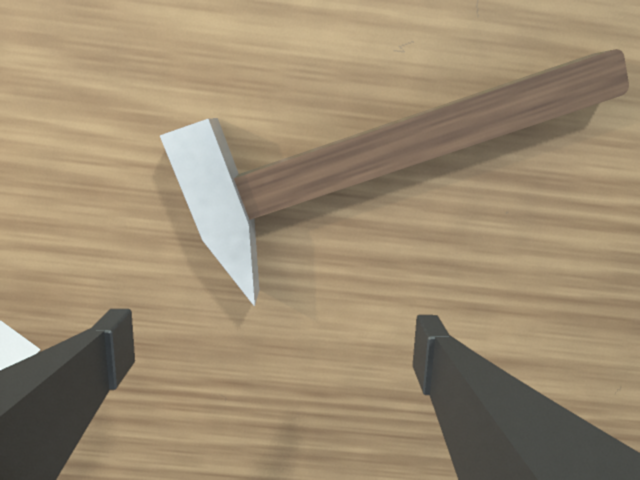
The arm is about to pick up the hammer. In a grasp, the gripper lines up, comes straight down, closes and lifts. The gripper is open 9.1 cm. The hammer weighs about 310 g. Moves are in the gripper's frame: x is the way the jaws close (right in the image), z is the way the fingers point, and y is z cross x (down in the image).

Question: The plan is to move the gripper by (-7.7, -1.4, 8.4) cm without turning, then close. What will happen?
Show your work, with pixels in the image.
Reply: Open fingertips: (29, 227) and (221, 232)
Their height above the table: 1.2 cm
Way in: a finger hits the hammer at (232, 220).
Answer: A finger hits the hammer on the way in.

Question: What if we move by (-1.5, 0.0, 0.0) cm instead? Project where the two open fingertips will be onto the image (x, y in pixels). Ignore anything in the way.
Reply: (87, 335) and (368, 340)

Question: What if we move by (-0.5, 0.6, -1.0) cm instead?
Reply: (108, 368) and (403, 373)
